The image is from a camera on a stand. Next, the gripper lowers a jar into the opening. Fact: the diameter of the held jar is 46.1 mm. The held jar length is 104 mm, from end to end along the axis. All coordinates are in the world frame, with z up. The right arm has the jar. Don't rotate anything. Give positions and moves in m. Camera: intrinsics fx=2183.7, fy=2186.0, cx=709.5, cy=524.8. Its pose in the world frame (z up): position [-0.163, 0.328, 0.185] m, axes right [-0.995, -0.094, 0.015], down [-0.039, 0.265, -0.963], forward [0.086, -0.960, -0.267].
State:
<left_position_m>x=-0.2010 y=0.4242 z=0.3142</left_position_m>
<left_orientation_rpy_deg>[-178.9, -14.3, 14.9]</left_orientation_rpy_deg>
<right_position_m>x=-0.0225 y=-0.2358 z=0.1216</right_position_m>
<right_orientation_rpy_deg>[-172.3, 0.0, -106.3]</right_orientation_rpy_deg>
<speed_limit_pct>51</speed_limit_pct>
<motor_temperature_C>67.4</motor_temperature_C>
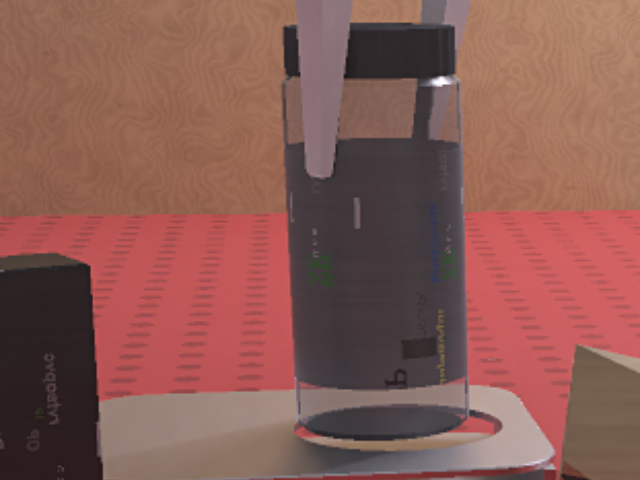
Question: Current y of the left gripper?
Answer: 0.4242 m
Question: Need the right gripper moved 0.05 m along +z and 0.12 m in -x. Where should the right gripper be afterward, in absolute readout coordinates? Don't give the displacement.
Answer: x=-0.1425 y=-0.2358 z=0.1716
